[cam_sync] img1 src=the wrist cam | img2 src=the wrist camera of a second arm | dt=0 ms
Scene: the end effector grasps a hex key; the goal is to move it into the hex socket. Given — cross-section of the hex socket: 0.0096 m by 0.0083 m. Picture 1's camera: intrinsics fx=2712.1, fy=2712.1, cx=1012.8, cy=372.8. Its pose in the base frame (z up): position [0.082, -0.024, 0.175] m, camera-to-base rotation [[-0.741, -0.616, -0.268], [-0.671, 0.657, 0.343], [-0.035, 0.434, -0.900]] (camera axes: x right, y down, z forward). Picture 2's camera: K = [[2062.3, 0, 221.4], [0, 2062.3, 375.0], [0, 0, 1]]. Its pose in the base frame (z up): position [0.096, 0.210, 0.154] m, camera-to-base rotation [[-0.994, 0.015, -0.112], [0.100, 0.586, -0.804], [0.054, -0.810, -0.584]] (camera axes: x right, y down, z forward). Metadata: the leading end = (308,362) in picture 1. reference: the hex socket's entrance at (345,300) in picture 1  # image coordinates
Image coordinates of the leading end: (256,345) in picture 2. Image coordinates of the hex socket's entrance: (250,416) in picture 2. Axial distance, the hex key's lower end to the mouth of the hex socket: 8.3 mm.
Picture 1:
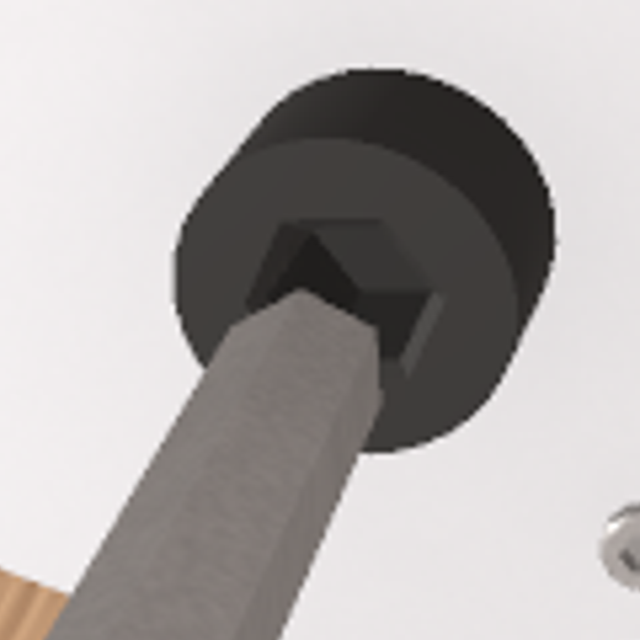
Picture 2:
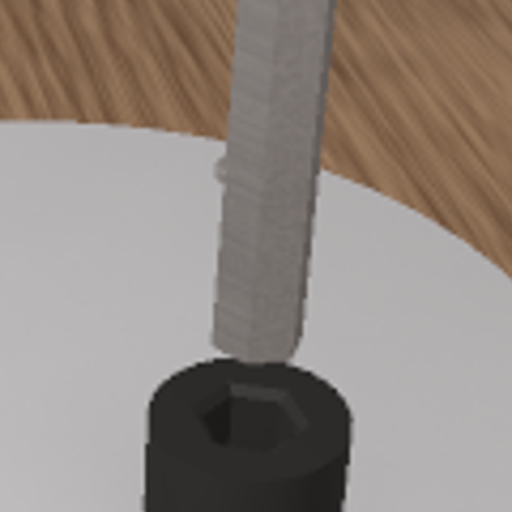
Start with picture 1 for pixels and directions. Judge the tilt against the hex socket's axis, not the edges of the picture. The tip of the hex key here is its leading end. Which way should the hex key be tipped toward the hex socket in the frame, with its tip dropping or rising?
rising
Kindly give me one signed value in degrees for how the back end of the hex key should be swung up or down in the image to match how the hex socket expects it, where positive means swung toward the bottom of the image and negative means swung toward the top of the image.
+3°
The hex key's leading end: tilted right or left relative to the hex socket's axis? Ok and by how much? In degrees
Left, 4 degrees
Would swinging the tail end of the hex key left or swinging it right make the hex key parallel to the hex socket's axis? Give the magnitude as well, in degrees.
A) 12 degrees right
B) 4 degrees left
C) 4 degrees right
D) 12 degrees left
B
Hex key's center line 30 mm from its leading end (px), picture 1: (175,623)
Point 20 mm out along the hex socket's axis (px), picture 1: (243,462)
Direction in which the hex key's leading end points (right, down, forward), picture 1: [-0.04, -0.39, 0.92]
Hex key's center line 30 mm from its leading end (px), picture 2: (283,46)
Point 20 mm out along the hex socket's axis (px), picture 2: (264,240)
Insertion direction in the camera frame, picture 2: [-0.05, 0.81, 0.58]
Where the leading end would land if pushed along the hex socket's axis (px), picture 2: (251,416)
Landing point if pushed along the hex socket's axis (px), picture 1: (347,300)
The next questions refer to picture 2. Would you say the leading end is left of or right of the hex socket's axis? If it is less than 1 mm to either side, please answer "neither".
neither
